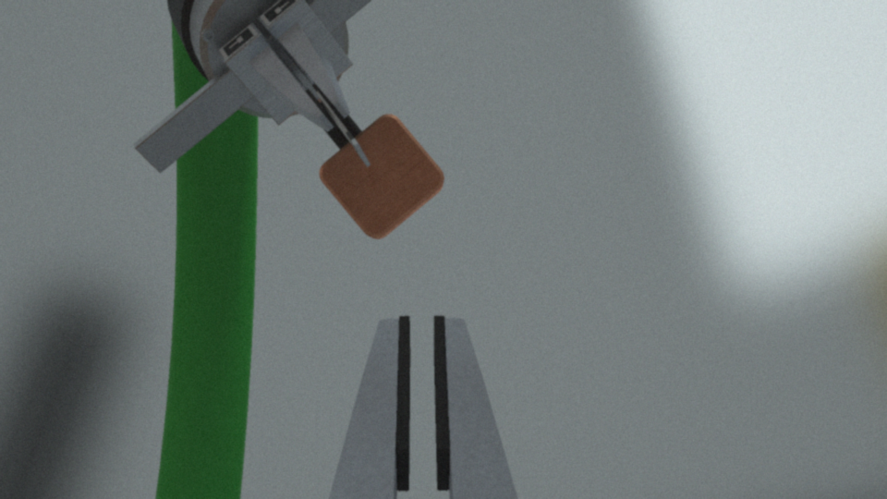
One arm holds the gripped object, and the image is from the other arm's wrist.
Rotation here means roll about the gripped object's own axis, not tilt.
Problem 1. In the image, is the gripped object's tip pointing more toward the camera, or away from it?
toward

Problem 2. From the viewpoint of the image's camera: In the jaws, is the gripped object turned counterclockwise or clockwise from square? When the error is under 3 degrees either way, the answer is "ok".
clockwise
